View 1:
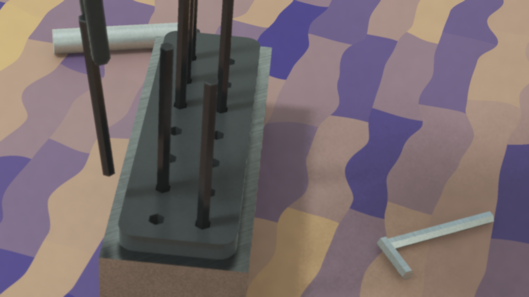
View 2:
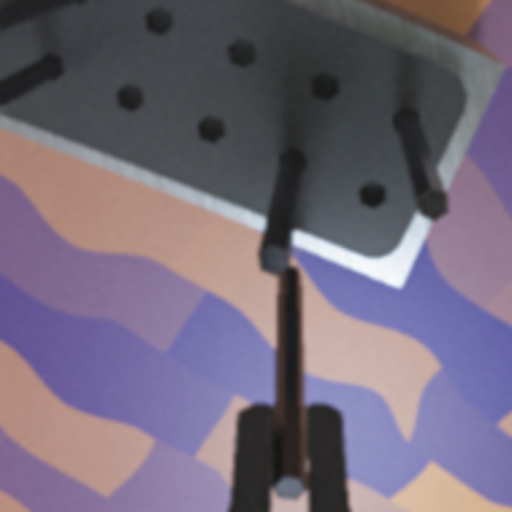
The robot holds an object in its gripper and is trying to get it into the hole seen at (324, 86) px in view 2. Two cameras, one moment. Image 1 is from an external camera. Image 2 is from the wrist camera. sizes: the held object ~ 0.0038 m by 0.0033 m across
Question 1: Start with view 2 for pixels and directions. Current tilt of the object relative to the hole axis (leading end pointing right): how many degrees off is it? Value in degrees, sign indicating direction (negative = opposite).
-3
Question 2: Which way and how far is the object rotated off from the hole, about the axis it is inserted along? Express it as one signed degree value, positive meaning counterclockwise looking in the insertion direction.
+14°
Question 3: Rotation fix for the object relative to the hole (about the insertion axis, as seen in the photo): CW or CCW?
CW
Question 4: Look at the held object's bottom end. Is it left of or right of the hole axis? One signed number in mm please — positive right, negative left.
-4.6
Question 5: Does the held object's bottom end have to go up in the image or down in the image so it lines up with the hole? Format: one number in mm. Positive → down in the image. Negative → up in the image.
-27.1
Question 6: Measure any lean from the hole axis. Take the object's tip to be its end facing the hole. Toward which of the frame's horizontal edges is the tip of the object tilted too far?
Toward the top edge
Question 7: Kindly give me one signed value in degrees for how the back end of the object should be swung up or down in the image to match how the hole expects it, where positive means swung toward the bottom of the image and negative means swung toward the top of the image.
-6°
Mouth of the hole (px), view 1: (207, 192)
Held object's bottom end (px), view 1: (108, 172)
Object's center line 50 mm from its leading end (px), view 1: (86, 24)
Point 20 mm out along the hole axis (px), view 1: (211, 136)
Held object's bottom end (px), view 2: (290, 274)
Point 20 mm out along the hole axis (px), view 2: (322, 110)
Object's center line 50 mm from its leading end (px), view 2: (289, 476)
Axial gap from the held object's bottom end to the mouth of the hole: 8.6 mm
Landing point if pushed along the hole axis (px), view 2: (292, 256)
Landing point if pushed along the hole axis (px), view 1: (109, 196)
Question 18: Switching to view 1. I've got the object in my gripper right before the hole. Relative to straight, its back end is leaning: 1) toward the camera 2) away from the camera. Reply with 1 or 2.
1
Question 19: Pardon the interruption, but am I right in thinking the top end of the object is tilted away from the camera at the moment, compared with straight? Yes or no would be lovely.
No
